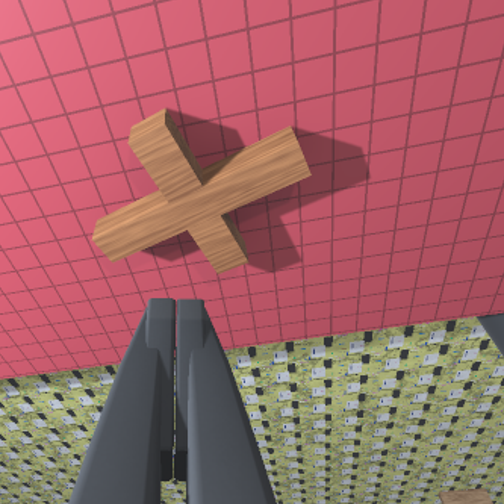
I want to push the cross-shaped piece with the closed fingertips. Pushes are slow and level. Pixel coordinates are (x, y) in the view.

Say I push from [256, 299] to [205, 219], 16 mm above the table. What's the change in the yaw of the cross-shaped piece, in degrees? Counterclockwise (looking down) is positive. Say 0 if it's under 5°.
0
